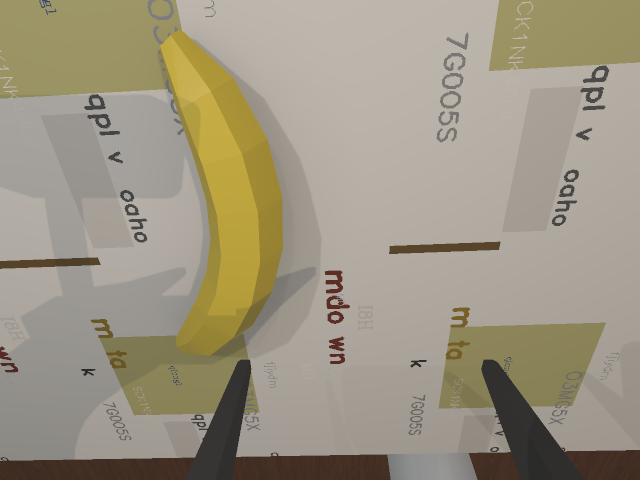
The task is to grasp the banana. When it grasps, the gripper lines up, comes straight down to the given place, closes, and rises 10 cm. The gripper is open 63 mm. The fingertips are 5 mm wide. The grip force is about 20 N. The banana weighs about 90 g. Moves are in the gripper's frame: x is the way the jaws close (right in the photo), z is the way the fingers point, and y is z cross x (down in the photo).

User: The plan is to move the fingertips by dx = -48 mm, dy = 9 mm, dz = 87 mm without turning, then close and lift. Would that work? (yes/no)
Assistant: yes
